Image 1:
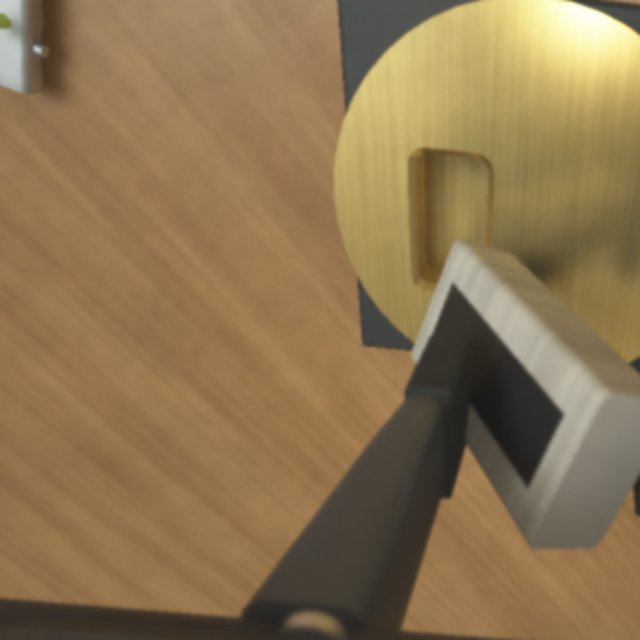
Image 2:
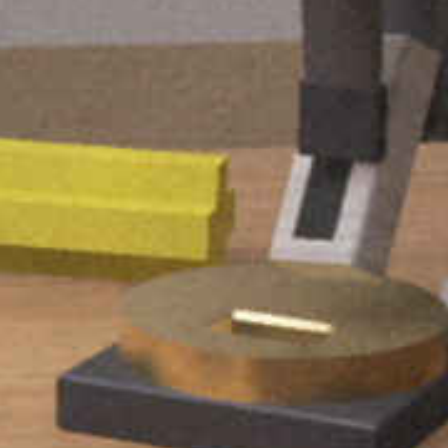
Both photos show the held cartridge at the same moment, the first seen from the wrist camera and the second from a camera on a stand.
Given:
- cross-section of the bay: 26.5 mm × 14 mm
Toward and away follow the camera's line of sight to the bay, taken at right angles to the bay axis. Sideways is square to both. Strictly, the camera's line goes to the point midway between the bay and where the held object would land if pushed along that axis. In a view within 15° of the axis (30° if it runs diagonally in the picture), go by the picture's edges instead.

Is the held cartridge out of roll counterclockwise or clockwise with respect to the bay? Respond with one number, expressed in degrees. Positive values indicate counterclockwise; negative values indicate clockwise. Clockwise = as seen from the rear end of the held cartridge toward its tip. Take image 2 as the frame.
-21
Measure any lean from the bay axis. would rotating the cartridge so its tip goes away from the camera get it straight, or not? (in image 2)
yes
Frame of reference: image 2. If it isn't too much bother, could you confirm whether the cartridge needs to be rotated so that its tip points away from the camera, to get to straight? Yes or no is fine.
Yes
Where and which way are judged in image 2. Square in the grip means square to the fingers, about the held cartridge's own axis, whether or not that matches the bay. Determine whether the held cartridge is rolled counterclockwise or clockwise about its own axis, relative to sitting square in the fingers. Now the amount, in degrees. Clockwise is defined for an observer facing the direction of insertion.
Clockwise, 21°
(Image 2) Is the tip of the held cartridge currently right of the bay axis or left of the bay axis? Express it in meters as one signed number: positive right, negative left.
0.012
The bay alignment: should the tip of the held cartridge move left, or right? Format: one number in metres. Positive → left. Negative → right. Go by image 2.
0.012
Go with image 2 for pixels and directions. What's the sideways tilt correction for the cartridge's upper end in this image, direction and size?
Left, 13°
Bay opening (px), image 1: (450, 225)
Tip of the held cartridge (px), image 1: (463, 308)
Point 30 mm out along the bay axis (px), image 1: (417, 282)
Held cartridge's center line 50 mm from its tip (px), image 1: (589, 462)
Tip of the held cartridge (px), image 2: (325, 270)
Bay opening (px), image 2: (269, 327)
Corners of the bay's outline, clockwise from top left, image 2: (202, 327), (228, 311), (335, 327), (311, 343)
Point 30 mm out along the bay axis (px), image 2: (272, 197)
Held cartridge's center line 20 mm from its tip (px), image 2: (347, 185)
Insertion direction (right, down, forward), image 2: [-0.03, 0.93, 0.35]
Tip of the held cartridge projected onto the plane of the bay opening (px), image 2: (323, 328)
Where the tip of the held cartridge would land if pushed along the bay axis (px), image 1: (473, 281)
